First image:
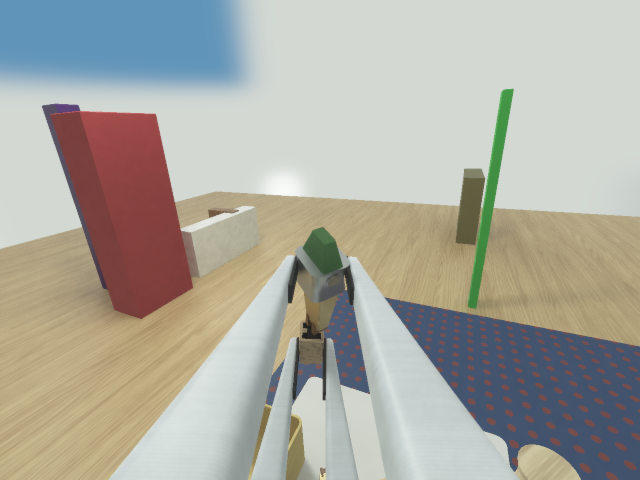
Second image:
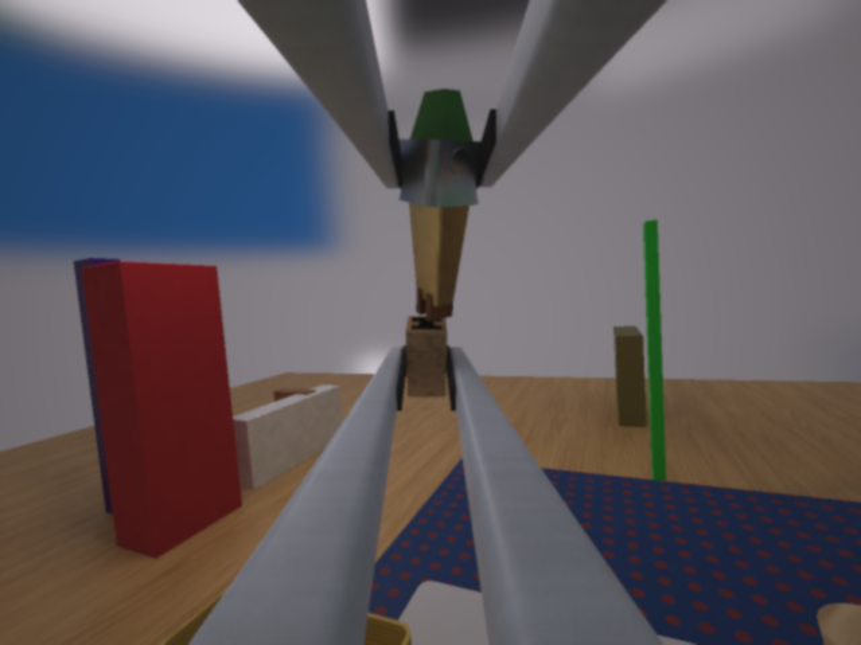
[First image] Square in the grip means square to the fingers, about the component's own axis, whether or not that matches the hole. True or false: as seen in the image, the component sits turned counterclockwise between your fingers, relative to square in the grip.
True
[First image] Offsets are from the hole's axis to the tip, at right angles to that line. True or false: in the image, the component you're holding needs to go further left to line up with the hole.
True
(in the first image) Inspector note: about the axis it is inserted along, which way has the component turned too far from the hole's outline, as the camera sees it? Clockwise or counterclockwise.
counterclockwise
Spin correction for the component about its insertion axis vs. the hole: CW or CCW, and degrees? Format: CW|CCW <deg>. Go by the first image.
CW 31
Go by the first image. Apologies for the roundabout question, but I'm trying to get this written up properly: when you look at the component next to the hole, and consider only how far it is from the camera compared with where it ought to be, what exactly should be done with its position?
Move it closer to the camera
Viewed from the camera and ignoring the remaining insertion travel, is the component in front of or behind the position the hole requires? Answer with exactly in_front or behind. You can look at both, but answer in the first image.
behind
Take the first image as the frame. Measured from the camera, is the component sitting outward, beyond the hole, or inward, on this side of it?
Outward
